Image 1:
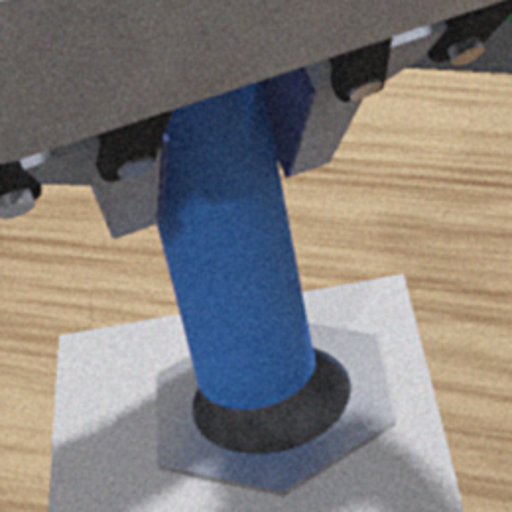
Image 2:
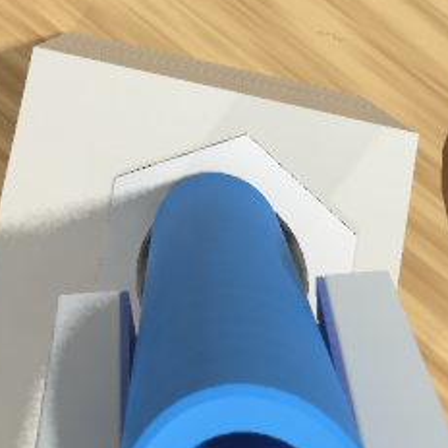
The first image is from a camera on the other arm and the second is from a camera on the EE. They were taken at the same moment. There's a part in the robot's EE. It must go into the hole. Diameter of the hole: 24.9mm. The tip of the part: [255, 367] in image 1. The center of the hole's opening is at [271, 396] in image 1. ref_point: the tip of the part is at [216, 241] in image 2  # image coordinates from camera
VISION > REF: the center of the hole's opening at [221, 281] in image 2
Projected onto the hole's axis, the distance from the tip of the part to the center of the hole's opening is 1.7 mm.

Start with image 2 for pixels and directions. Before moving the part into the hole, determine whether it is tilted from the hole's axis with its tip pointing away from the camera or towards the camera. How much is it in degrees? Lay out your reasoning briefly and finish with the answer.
If it were straight, the part would be seen about 15° from end-on
It's seen about 15° from end-on
Its tail end leans 15 - 15 = 0°
So: 0°
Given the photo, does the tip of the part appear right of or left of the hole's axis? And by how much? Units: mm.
0.1 mm left
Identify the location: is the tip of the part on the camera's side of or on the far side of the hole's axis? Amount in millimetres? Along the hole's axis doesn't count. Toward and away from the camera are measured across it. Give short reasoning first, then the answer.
Image 2: tip at [216, 241], hole at [221, 281]
Image 1: tip at [255, 367], hole at [271, 396]
Let g be the gap along the axis, d the offset away from image 2's camera, and s the offset to the right in image 2
s ≈ -0.1 mm
In image 2 it looks -5.3 mm out along the axis: 0.28 g + 0.96 d = -5.3
In image 1 it looks 5.2 mm out along the axis: 0.75 g - 0.64 d + 0.16 s = 5.2
Solving: g = 1.8 mm, d = -6.0 mm
So: 6.0 mm to the camera's side
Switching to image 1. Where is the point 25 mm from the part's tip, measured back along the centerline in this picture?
[228, 246]
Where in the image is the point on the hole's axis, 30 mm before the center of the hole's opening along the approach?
[239, 248]
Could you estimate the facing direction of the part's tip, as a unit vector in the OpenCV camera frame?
[0.11, 0.80, 0.59]
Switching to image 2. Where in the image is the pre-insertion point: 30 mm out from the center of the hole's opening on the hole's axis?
[230, 361]
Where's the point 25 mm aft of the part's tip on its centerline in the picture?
[222, 297]
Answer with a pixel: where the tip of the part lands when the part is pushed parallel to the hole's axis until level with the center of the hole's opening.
[216, 238]
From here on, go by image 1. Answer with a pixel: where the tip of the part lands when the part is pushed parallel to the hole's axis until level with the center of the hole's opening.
[257, 375]
